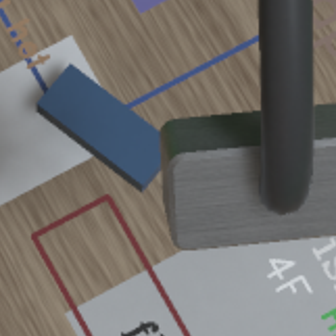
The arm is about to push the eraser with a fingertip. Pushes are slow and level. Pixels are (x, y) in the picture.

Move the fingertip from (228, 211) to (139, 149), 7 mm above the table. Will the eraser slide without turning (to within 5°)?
Yes
